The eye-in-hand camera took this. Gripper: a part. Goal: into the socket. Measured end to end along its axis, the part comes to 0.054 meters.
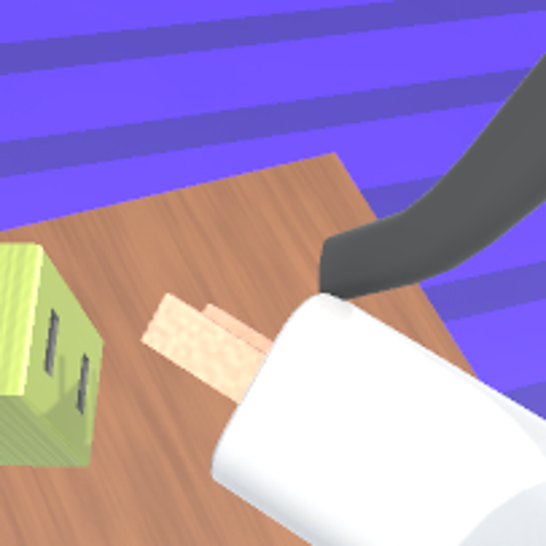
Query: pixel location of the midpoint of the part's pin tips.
(176, 320)
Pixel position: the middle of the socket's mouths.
(68, 364)
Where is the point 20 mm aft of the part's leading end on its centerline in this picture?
(311, 405)
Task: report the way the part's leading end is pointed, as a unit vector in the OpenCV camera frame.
[-0.82, -0.53, 0.21]
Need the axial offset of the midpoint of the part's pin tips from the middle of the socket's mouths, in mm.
12.9
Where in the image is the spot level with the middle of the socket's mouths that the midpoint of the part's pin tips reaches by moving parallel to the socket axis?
(73, 319)
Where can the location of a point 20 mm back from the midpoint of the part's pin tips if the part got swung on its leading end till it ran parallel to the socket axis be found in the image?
(340, 321)
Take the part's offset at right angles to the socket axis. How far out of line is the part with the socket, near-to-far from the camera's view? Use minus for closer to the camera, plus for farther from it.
+2.3 mm
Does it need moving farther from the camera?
No.
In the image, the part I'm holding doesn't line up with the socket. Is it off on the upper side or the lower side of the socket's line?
upper
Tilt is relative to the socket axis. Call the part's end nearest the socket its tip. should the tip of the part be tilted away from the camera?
no
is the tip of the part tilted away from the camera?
yes
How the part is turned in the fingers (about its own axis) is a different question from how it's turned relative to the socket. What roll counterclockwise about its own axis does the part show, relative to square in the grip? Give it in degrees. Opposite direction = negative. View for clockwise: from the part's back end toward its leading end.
3
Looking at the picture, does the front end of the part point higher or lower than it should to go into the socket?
higher
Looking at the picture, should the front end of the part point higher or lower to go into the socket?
lower
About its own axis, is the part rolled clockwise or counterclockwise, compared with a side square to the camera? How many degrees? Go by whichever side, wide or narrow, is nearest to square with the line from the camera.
9° counterclockwise
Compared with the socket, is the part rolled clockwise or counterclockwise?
counterclockwise
